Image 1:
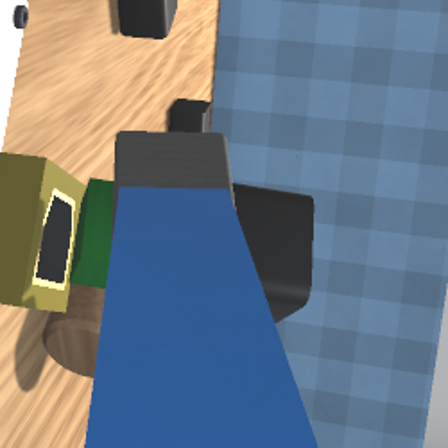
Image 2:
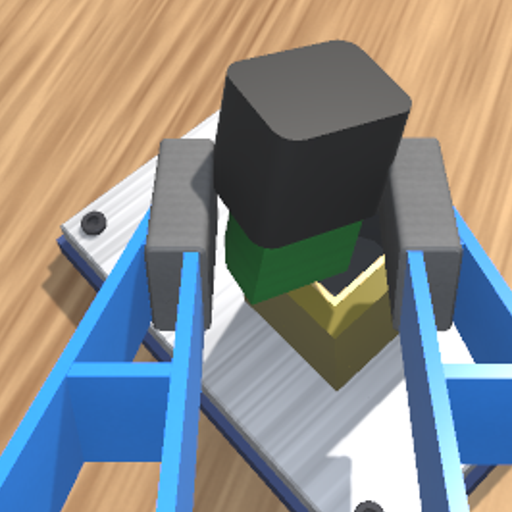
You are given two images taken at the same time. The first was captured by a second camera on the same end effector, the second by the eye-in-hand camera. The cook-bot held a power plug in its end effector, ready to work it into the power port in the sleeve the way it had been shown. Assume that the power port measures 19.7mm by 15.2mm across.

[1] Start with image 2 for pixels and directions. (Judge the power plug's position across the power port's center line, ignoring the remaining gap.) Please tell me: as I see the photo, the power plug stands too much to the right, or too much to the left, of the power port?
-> Too much to the left
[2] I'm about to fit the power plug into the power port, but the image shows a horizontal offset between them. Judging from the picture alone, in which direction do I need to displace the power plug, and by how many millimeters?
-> Right, 11.7 mm.
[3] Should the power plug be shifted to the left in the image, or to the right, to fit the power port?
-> It should be shifted to the right.
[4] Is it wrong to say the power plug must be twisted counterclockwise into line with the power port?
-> No
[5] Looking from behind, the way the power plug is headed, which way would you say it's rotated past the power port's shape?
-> Clockwise.
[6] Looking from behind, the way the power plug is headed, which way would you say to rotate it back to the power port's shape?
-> Counterclockwise.
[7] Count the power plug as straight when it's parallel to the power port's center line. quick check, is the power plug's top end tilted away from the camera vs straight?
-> yes
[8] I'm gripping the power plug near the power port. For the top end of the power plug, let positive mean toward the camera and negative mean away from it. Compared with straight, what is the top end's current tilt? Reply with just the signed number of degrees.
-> -12
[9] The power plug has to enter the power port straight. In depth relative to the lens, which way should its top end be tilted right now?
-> Toward the lens
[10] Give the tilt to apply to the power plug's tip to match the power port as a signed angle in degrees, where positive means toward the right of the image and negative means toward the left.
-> +13°
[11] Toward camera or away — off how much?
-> 8.2 mm toward the camera.
